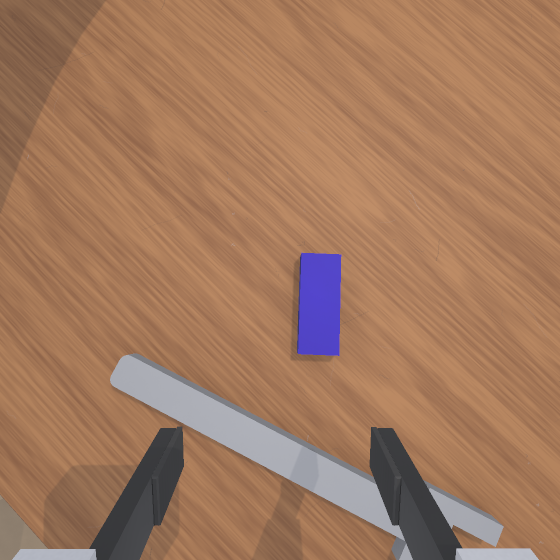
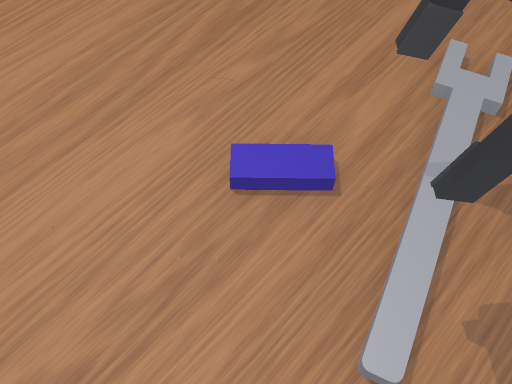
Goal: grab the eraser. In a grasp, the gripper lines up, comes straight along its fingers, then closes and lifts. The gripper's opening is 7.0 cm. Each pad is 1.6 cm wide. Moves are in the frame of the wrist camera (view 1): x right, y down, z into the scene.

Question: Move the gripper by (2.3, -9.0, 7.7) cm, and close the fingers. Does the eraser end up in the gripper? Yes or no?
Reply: No
